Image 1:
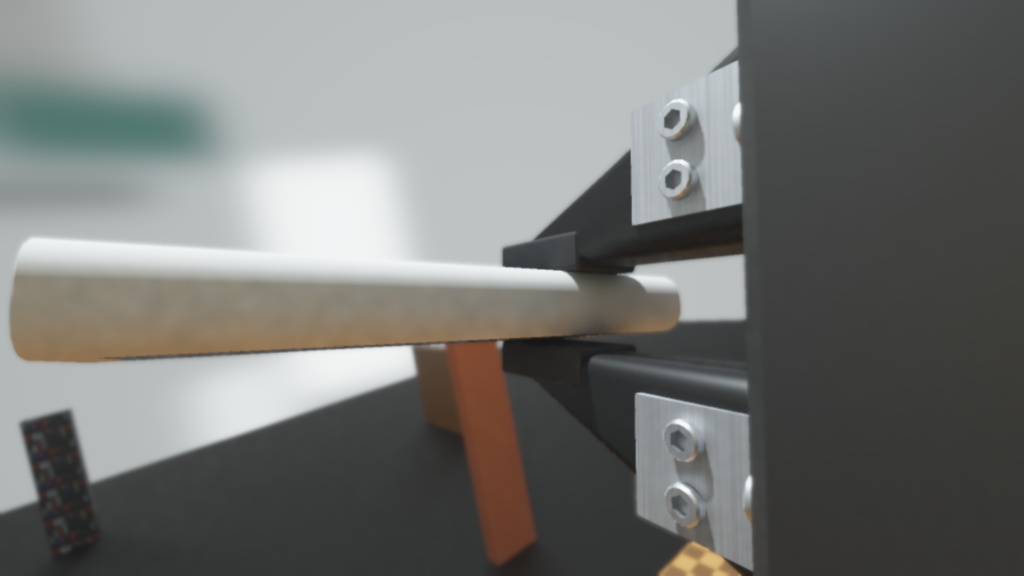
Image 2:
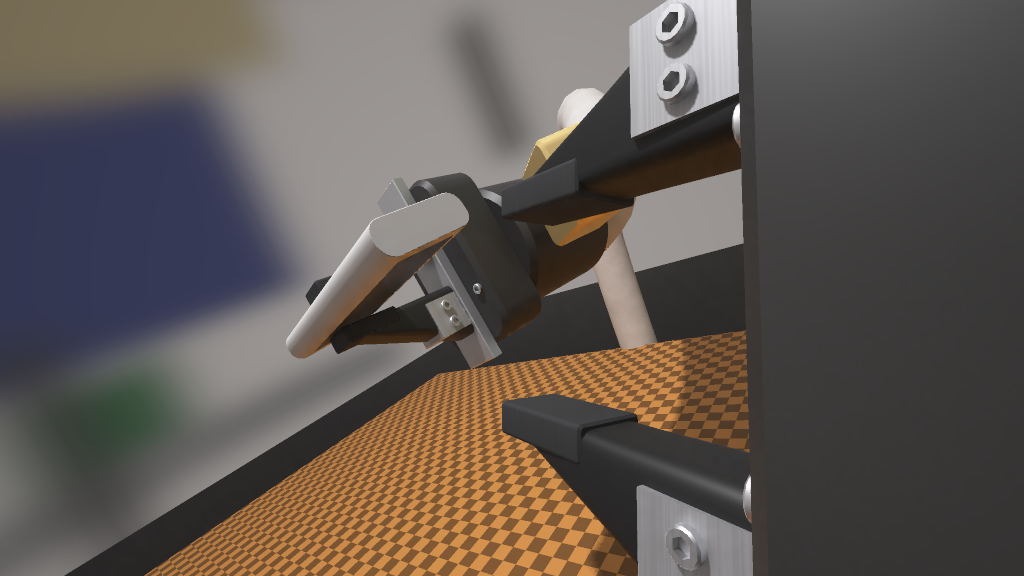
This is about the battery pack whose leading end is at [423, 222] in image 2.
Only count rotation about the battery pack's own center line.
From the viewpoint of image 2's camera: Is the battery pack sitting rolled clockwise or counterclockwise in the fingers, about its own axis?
counterclockwise

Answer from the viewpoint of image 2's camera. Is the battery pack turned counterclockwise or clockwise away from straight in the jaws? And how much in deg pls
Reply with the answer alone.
counterclockwise, 6.2°
